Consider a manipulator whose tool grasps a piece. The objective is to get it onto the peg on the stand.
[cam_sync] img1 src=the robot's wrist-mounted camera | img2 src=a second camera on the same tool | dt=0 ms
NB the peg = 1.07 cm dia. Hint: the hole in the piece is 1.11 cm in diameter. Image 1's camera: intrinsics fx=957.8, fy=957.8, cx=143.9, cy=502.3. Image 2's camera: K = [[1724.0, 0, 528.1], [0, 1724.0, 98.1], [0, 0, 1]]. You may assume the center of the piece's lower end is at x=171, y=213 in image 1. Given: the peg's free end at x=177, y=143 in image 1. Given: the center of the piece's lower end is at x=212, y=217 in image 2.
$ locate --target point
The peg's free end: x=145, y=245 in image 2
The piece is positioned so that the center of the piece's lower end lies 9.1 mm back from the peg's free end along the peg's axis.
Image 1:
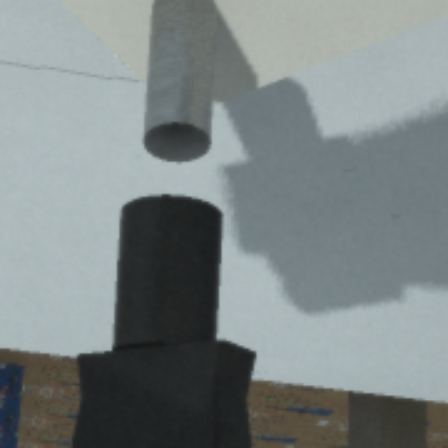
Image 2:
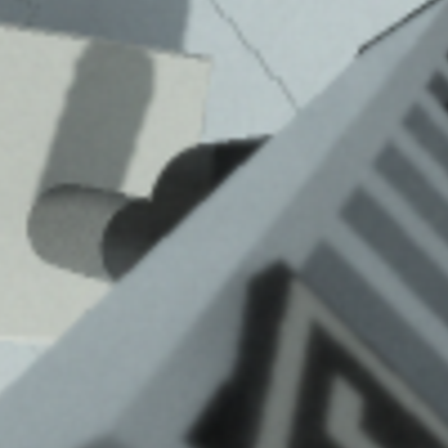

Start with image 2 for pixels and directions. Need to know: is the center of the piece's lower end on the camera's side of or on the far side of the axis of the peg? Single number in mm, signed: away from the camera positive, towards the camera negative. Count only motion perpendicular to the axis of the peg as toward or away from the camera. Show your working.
Image 2: leading end at x=212, y=217, peg at x=145, y=245
Image 1: leading end at x=171, y=213, peg at x=177, y=143
Let g be the gap along the axis, d the offset away from image 2's camera, and s the offset downward in image 2
s ≈ -4.8 mm
In image 2 it looks 6.2 mm out along the axis: 0.41 g + 0.91 d + 0.03 s = 6.2
In image 1 it looks 10.6 mm out along the axis: 0.83 g + 0.27 d - 0.48 s = 10.6
Solving: g = 9.1 mm, d = 2.9 mm
So: 2.9
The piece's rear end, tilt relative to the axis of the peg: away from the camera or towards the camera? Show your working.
Leading end at x=212, y=217
10 mm back along its center line: x=262, y=213
If it were straight, that would be at x=252, y=225
The difference has a component of 7.0 px away from the camera
At about 8.37 px/mm, that's 7.0 / 8.37 = 0.8 mm
Its rear end leans asin(0.8 / 10) = 5° that way, so its leading end points towards the camera
So: away
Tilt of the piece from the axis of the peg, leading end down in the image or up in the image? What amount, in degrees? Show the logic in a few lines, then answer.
Leading end at x=212, y=217
10 mm back along its center line: x=262, y=213
If it were straight, that would be at x=252, y=225
The difference has a component of 14.0 px up in the image
At about 9.38 px/mm, that's 14.0 / 9.38 = 1.5 mm
Its rear end leans asin(1.5 / 10) = 9° that way, so its leading end points down in the image
So: 9° down
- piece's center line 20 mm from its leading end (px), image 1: x=165, y=335
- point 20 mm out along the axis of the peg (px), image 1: x=170, y=259
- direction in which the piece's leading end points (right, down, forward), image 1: [0.06, -1.00, 0.05]
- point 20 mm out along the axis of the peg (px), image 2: x=222, y=265
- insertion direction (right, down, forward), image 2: [-0.58, -0.03, 0.81]
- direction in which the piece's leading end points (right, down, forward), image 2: [-0.67, 0.09, 0.73]
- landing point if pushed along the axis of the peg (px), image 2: x=178, y=210
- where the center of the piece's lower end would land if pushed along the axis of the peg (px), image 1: x=174, y=163
